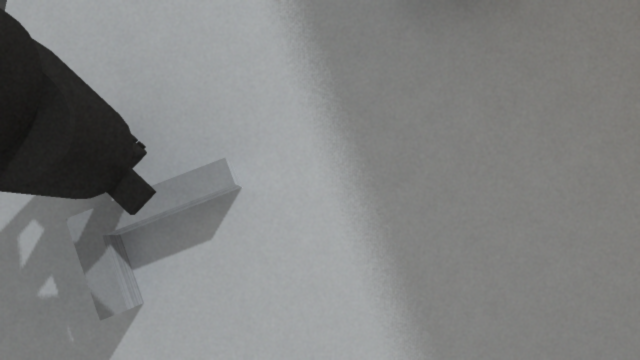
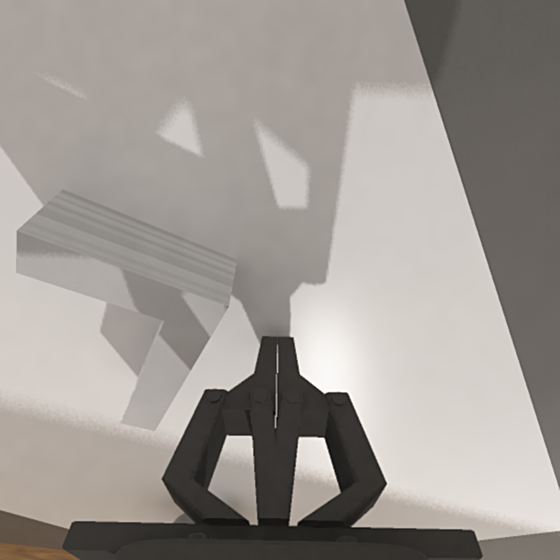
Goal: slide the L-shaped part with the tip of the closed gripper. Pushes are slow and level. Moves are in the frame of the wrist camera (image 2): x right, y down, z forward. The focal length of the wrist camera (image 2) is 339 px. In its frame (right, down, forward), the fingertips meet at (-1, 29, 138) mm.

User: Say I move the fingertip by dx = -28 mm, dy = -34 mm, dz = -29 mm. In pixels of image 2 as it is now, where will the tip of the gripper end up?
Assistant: (188, 263)

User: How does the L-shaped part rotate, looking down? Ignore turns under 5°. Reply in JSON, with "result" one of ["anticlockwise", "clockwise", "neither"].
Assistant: {"result": "anticlockwise"}

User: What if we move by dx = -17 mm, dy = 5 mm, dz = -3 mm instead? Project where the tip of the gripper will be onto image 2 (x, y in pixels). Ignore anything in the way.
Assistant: (235, 364)
